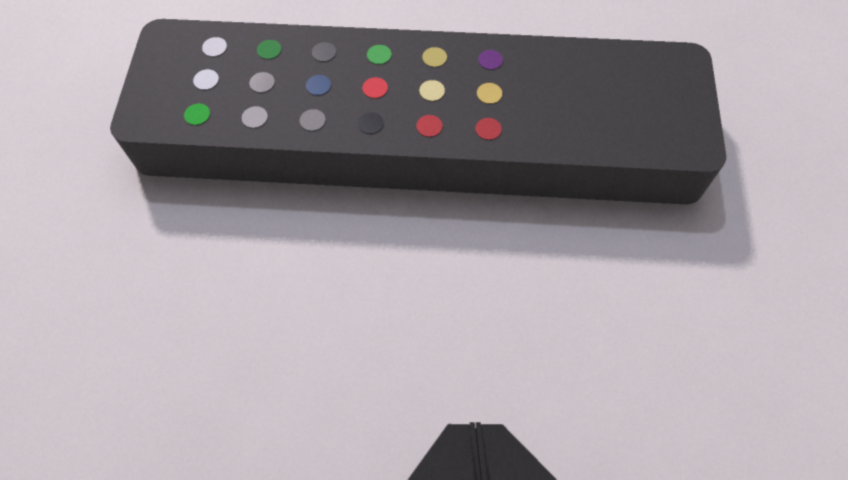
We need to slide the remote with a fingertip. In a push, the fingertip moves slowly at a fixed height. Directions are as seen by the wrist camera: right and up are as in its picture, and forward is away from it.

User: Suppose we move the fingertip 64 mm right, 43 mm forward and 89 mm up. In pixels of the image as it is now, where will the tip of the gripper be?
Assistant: [684, 89]

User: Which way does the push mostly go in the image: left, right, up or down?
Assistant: up

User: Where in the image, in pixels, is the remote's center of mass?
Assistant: [418, 109]

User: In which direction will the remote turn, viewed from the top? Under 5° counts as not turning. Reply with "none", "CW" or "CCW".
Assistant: CCW
